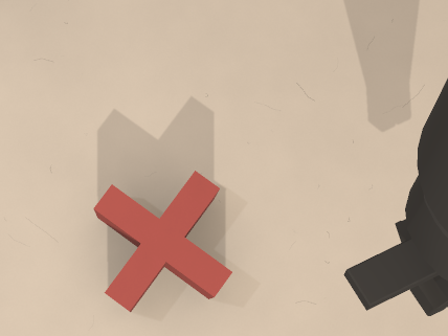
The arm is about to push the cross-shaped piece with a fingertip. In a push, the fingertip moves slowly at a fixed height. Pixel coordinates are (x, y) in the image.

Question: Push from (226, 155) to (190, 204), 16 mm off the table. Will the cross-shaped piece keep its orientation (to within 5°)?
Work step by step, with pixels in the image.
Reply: In the image, it goes mostly down.
The center of mass is at (161, 243).
The push's line passes through the center of mass.
Pushing down, through the center of mass, slides it with almost no turn.
Answer: Yes
